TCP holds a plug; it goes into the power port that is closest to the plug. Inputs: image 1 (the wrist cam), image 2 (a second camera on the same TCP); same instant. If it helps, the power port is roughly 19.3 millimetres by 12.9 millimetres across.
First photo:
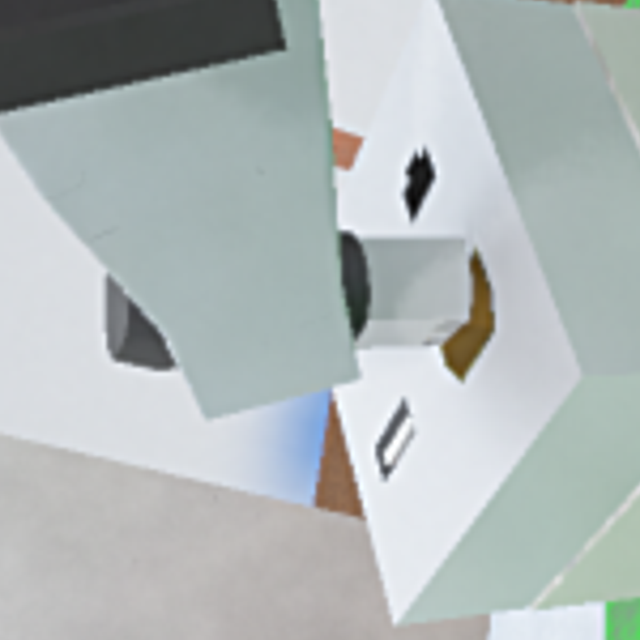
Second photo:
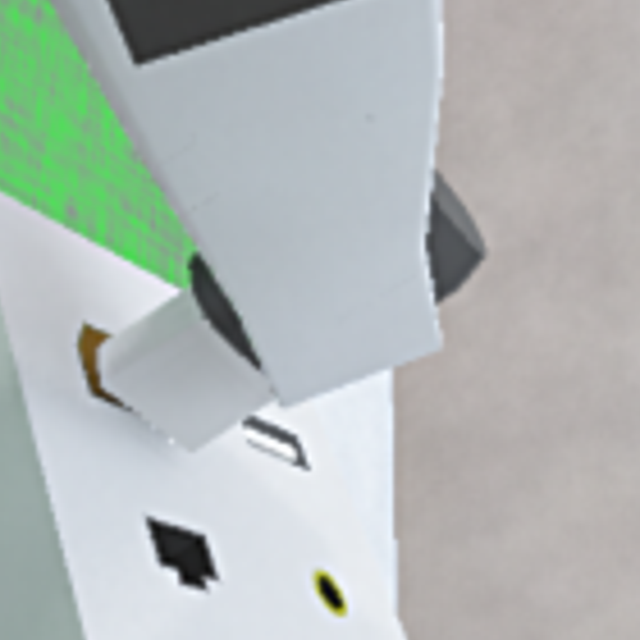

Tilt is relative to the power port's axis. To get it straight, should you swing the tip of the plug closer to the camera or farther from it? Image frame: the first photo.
farther
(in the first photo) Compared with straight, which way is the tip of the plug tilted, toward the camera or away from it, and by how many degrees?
Toward the camera, 2°
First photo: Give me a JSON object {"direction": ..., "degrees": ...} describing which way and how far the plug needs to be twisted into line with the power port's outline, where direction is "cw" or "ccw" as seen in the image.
{"direction": "ccw", "degrees": 16}
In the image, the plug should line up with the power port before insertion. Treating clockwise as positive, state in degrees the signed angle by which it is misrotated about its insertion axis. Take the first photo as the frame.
+16°
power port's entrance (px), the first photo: (465, 322)
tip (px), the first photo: (448, 296)
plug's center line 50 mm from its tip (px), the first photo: (125, 302)
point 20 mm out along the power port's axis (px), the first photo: (347, 322)
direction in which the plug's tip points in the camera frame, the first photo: [0.90, -0.03, 0.44]
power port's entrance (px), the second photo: (129, 376)
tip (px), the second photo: (143, 391)
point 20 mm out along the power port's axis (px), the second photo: (238, 300)
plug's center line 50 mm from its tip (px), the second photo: (437, 201)
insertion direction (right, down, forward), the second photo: [-0.82, 0.54, 0.16]
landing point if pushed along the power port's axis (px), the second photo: (132, 399)
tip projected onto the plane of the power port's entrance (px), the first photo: (460, 296)
